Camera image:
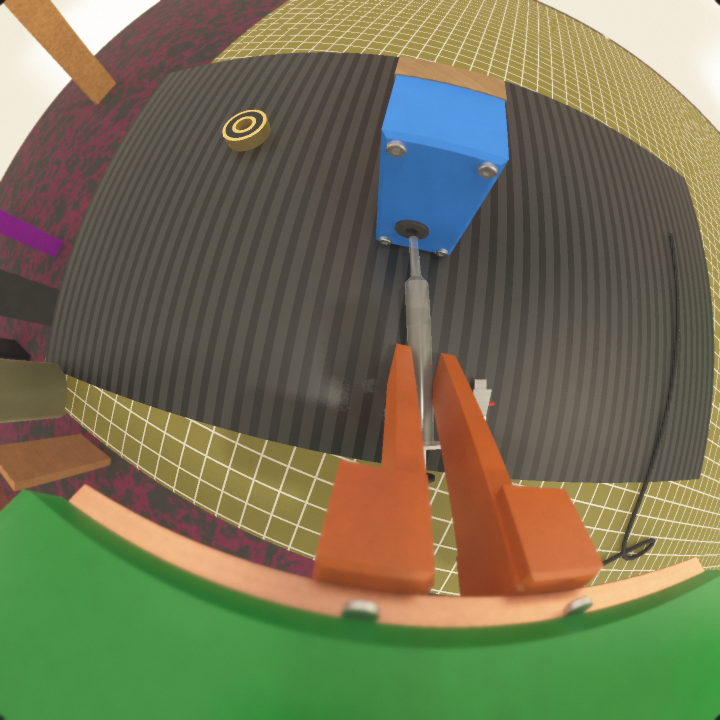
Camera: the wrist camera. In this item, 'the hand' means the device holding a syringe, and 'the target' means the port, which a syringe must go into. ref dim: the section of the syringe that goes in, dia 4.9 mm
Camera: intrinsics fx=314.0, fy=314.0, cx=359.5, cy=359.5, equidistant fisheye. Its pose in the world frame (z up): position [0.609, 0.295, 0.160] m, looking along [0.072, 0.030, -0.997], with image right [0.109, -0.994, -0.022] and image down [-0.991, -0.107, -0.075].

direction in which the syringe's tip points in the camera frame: [-0.02, -1.00, 0.07]
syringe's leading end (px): (413, 237)
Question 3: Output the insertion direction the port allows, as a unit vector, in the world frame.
[1.00, -0.09, 0.00]
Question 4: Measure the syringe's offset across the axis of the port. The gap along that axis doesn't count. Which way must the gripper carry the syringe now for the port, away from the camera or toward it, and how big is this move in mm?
Toward the camera, 1.8 mm.
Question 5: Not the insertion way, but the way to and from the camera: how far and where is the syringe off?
1.8 mm too far from the camera
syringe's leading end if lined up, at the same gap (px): (410, 235)
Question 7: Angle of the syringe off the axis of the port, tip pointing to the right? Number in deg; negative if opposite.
-12
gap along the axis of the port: 2.1 mm
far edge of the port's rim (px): (411, 234)
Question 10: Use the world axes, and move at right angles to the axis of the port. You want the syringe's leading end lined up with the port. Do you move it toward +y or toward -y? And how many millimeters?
+y, 1.3 mm
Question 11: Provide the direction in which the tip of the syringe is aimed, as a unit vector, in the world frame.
[0.99, 0.13, 0.00]
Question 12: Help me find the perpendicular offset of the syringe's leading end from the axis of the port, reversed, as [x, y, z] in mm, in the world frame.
[0.1, 1.3, 1.7]
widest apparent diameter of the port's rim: 14 px
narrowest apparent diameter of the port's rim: 6 px
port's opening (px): (411, 231)
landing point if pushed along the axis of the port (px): (413, 233)
